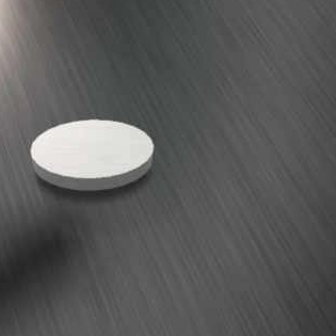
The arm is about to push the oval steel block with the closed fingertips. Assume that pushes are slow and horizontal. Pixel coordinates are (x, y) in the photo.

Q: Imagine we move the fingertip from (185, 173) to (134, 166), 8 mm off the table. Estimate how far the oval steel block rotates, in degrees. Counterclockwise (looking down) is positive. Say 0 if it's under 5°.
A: 0
